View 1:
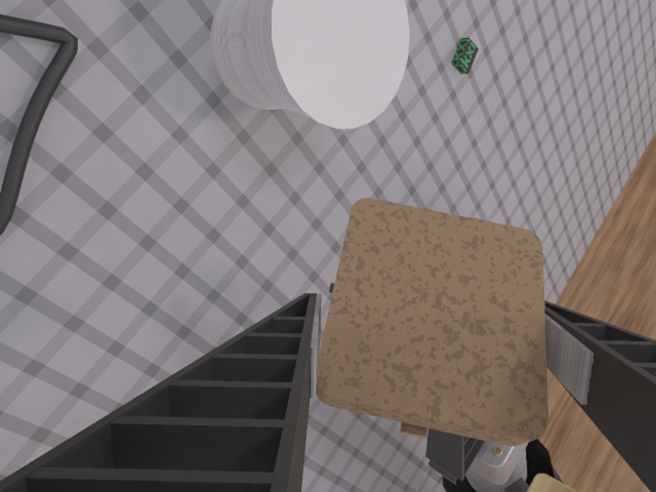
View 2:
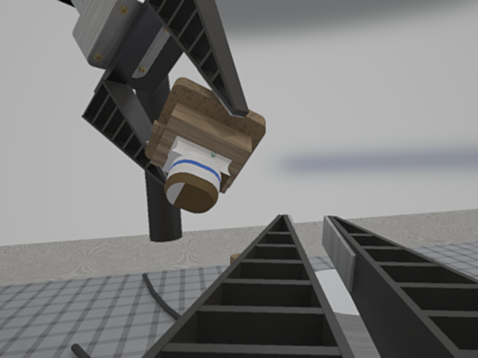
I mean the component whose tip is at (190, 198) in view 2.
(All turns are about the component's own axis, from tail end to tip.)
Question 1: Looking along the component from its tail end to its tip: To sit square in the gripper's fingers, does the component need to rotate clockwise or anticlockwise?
Anticlockwise
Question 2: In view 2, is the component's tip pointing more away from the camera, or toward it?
Toward
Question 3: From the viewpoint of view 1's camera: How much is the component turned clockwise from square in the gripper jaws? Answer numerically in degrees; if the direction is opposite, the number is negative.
10
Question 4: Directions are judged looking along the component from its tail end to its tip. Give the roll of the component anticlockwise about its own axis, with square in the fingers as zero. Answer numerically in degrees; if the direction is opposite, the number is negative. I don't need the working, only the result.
-10
